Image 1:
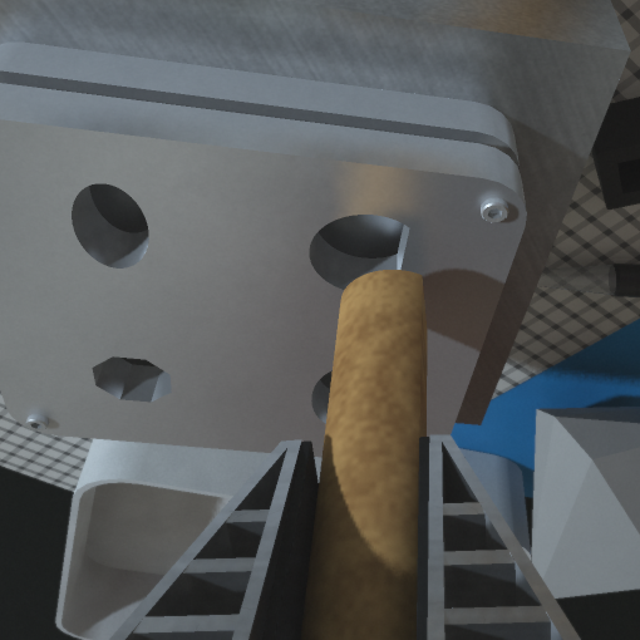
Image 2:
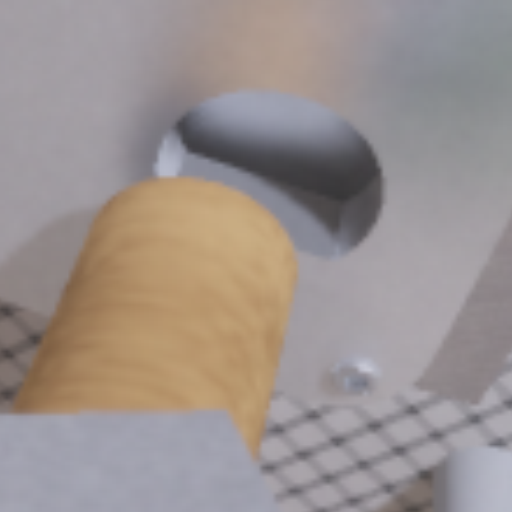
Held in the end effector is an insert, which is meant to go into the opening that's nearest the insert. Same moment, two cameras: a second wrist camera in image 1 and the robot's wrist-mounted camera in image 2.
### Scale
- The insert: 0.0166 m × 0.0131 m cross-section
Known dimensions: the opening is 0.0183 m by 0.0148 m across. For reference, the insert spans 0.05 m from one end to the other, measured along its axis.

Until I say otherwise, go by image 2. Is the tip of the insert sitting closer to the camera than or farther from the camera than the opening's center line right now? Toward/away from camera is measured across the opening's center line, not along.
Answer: Farther
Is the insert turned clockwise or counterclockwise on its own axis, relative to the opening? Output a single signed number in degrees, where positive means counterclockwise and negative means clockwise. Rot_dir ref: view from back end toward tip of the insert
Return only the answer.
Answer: 13
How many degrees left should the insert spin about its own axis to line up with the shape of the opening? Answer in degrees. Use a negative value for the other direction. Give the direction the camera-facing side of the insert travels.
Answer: -13
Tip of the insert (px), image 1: (394, 305)
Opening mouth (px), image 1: (367, 256)
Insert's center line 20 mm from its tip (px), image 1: (388, 422)
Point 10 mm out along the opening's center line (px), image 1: (364, 306)
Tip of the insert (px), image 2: (191, 261)
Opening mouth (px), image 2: (269, 185)
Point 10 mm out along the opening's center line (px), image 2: (248, 267)
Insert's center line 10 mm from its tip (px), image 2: (163, 348)
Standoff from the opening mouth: 6.0 mm
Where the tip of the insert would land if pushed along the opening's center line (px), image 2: (206, 214)
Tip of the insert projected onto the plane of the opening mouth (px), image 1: (395, 275)
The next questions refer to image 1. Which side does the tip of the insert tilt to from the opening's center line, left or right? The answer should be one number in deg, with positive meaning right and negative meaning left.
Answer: 1
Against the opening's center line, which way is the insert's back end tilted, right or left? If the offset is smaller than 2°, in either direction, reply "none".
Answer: none
